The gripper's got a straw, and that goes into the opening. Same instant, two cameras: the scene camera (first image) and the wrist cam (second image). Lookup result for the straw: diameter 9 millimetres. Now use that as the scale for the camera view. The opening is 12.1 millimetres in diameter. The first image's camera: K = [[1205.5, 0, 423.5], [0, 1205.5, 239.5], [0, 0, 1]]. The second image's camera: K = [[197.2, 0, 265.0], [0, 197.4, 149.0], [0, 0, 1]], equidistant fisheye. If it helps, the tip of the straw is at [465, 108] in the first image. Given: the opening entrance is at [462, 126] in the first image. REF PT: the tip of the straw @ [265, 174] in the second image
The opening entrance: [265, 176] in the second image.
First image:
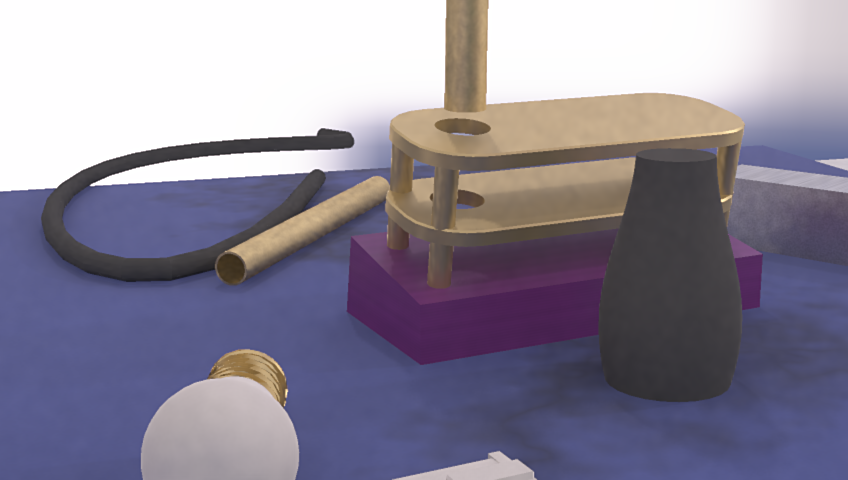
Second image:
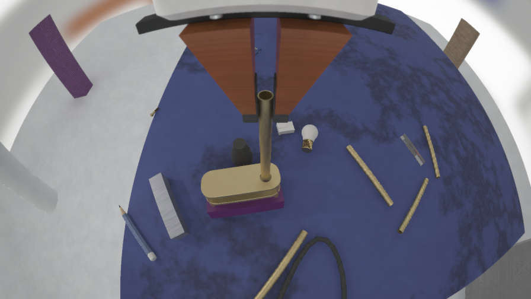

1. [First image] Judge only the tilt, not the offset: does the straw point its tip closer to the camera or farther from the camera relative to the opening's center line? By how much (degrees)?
5 degrees closer

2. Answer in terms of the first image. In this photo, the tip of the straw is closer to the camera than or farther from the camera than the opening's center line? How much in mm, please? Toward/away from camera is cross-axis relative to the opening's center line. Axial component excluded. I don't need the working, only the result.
0 mm

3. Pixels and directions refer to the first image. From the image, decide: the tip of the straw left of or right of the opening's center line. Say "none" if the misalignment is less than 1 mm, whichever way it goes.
none

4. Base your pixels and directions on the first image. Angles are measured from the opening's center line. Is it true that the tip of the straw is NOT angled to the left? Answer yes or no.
yes

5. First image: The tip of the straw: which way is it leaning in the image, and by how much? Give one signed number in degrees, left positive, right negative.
-3°
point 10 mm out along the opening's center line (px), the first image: [466, 81]
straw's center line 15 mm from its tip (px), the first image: [466, 37]
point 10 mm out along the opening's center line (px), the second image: [265, 171]
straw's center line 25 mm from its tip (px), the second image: [265, 162]
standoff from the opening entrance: 4 mm
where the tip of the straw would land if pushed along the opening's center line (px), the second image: [265, 176]
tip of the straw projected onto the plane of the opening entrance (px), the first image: [463, 127]
